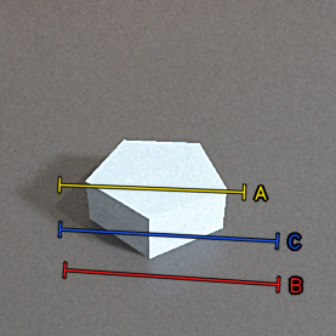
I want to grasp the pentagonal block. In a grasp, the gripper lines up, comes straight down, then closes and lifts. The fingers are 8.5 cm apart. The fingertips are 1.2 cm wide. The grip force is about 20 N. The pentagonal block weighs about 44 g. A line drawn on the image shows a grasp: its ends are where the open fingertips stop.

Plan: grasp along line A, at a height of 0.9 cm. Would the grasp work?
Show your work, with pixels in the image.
Open fingertips: [59, 184] and [244, 192]
Way in: clear.
The fingers overlap it by 1.2 cm from their tips.
Width at the pads: 5.4 cm
Once gripped, the pads press on it about 20° from head-on.
Weight: about 44 g
Center of mass: [156, 191], 0.3 cm horizontally from the middle of where it's gripped
The pads can hold that.
Answer: Yes
